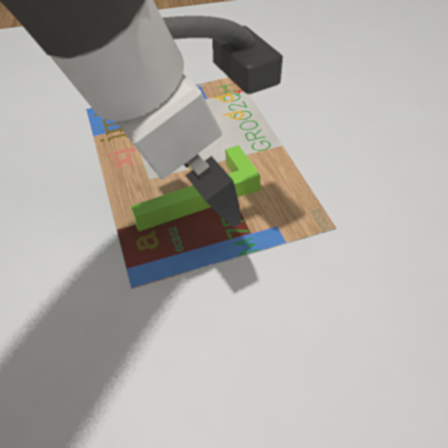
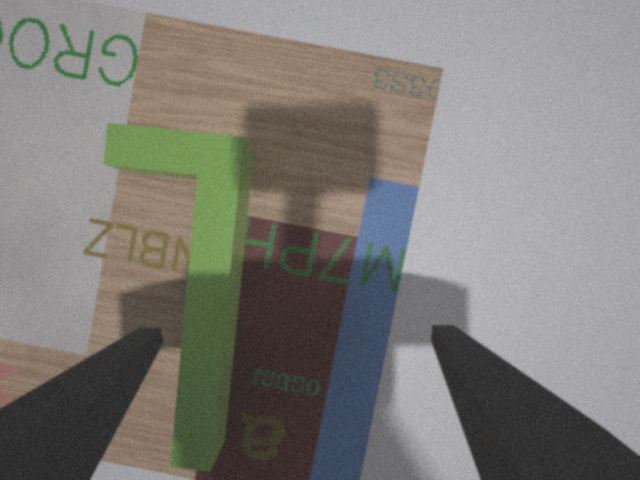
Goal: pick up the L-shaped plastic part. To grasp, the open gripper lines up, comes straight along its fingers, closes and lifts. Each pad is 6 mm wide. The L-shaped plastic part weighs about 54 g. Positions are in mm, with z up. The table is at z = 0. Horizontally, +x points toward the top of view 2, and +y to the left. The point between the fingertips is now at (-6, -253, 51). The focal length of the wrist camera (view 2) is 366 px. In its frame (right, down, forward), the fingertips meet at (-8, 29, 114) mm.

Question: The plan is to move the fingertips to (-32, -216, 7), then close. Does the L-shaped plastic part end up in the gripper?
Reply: Yes.

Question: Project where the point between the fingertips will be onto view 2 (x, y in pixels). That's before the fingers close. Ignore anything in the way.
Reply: (218, 362)
